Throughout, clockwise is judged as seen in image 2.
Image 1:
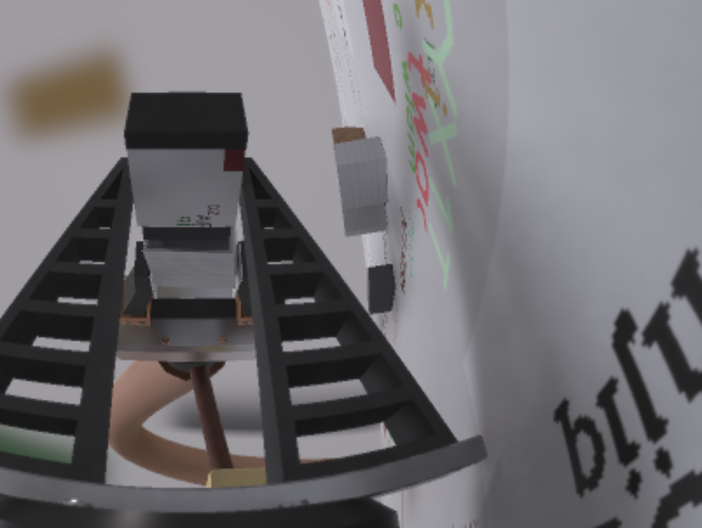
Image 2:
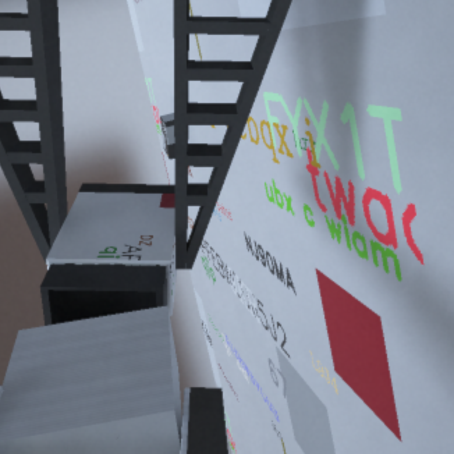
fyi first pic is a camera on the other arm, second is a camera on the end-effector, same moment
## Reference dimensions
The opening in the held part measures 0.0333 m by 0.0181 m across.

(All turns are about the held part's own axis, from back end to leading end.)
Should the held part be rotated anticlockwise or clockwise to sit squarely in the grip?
Clockwise
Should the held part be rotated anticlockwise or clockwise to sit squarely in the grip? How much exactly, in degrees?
7° clockwise
